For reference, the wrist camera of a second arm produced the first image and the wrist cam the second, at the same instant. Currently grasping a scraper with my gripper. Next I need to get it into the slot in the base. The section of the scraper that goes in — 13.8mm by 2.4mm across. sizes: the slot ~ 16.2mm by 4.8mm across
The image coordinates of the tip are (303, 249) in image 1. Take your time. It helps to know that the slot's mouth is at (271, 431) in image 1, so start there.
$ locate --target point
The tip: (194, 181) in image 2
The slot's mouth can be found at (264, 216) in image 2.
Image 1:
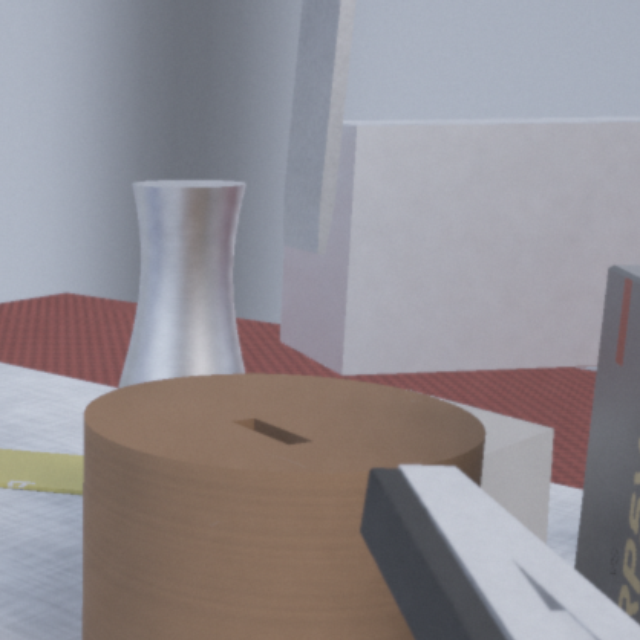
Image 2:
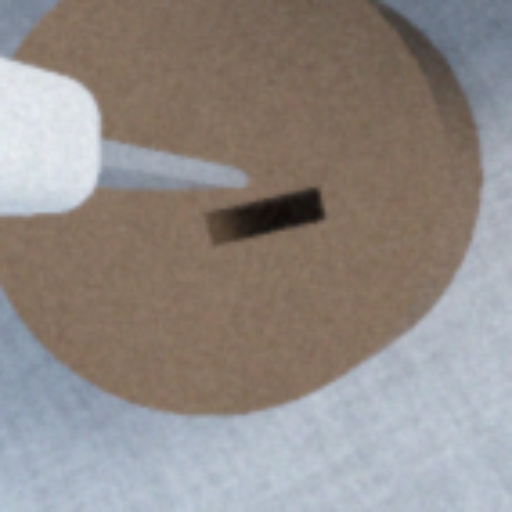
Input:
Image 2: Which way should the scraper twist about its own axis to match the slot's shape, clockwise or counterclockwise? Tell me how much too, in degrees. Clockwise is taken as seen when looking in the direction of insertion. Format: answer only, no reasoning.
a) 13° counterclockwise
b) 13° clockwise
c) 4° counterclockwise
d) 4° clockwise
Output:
a
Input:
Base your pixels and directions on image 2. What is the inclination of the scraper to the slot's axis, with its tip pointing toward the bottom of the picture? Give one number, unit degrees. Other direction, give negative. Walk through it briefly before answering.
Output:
Tip at (194, 181)
50 mm back along its center line: (74, 161)
If it were straight, that would be at (77, 188)
The difference has a component of 26.8 px toward the top of the picture
At about 9.91 px/mm, that's 26.8 / 9.91 = 2.7 mm
Its back end leans asin(2.7 / 50) = 3° that way, so its tip points toward the bottom of the picture
Final answer: 3
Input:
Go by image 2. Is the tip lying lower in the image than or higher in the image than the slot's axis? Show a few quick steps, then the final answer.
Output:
Tip at (194, 181), slot at (264, 216)
Gap along the axis ≈ 29.3 mm
Pushed straight in, it lands at (244, 179)
Its miss has a component of 37.4 px toward the top of the picture
Scale that way ≈ 7.18 px/mm
Offset = 37.4 / 7.18 = 5.2 mm
Final answer: higher
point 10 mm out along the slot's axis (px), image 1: (273, 371)
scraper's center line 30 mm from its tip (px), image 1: (322, 56)
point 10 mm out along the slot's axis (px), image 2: (249, 219)
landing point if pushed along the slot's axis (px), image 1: (294, 425)
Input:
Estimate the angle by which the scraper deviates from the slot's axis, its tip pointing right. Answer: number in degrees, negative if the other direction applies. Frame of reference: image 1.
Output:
-3
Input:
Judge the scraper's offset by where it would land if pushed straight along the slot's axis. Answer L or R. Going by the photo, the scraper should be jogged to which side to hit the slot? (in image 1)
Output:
L
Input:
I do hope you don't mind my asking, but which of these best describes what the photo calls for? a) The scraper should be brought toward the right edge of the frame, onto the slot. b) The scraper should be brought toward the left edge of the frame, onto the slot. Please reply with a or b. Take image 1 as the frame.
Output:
b
